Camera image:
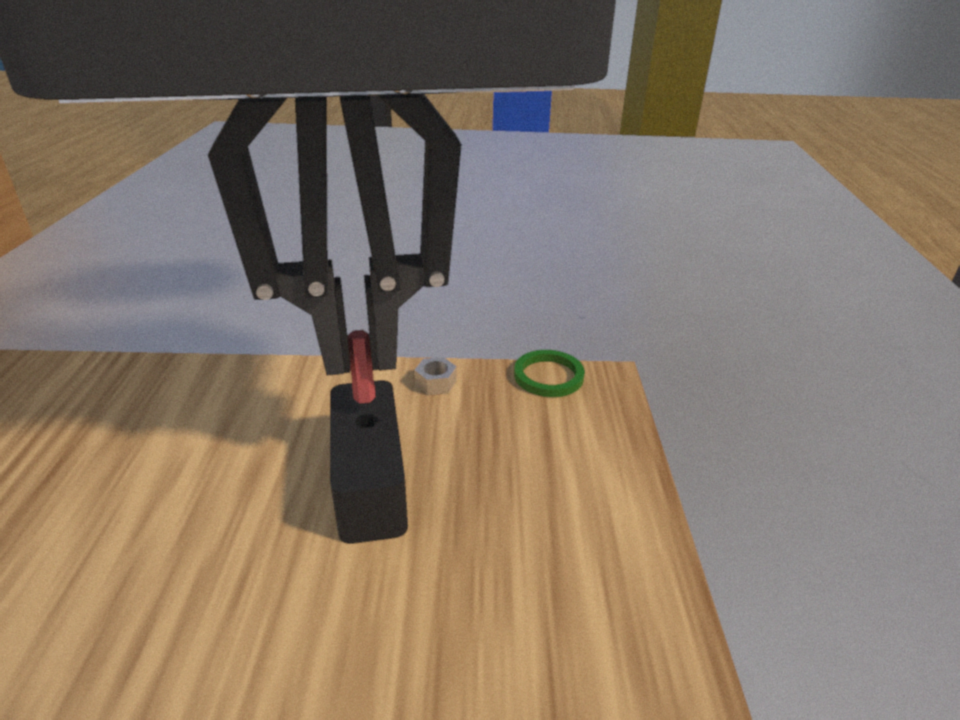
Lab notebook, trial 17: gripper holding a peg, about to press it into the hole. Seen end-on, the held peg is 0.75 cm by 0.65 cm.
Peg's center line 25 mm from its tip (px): [358, 336]
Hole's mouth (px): [366, 420]
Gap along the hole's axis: 0.0064 m
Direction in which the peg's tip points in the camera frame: [0.00, 0.86, 0.51]
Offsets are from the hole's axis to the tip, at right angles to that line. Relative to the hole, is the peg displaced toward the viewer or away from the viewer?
Away from the viewer
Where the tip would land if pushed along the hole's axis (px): [366, 412]
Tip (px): [364, 398]
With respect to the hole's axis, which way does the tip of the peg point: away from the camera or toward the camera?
Toward
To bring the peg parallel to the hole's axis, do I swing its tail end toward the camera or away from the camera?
Toward
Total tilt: 4°
